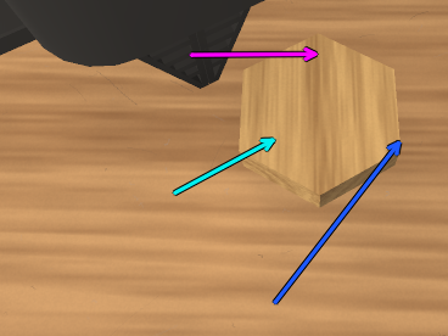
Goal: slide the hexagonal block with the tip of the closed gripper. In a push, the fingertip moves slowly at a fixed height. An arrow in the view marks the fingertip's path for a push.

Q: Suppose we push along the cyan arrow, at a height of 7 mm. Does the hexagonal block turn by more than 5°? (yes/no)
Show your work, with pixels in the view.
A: The push goes from (175, 192) to (272, 140).
In the view, it goes mostly right.
The center of mass is at (318, 117).
The push's line passes through the center of mass.
Pushing right, through the center of mass, slides it with almost no turn.
Answer: no
